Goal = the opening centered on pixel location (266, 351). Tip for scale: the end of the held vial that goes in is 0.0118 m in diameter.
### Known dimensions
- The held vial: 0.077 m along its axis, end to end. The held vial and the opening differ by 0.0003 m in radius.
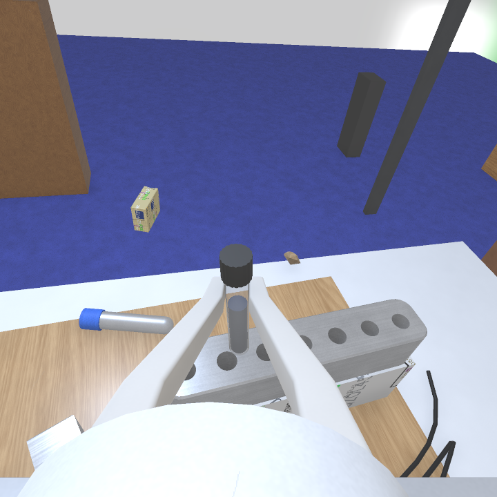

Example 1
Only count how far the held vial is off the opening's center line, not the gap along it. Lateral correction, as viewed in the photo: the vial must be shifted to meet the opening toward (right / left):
Right
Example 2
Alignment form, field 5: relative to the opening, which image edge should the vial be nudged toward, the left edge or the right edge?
Right edge
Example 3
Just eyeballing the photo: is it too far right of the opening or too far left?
It's too far left.
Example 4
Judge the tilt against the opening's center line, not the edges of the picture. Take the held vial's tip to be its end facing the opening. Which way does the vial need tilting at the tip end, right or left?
Left
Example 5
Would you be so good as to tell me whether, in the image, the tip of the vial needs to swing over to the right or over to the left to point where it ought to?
It needs to swing 5.4° over to the left.
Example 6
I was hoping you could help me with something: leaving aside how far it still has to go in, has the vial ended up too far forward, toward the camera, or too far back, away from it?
forward
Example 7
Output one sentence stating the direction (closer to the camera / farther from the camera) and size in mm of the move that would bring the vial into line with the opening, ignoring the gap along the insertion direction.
Move it 7 mm farther from the camera.
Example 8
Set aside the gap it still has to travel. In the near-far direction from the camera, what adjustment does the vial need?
Move it farther from the camera.
